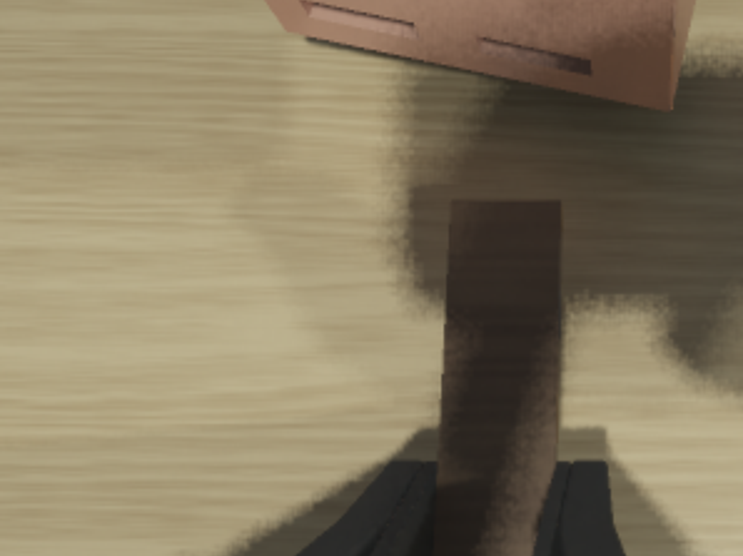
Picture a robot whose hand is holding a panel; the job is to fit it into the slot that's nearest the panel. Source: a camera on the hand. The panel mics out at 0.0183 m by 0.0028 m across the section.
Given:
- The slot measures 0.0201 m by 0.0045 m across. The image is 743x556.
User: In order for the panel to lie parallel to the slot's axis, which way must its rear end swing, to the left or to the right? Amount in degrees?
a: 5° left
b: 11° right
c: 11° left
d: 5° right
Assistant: c
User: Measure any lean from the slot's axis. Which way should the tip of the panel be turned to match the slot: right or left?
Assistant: Right
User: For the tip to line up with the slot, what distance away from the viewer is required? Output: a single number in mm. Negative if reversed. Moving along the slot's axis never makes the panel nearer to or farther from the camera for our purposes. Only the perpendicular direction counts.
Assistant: 0.6
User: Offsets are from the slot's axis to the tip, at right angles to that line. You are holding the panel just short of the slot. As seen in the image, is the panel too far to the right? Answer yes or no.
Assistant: Yes
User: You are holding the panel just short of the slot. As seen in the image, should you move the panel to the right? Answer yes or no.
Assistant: No
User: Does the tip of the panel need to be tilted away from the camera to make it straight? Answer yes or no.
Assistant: no
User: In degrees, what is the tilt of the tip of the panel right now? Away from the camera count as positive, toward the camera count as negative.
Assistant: +5°
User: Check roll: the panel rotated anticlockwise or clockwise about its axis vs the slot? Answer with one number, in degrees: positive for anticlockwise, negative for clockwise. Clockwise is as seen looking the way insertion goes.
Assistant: 2
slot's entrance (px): (534, 56)
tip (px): (507, 204)
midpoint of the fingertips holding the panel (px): (501, 496)
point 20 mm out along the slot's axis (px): (507, 162)
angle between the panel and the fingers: 53°
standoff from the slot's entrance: 27.3 mm
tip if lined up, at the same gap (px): (496, 202)
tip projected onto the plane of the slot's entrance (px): (544, 58)
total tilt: 12°
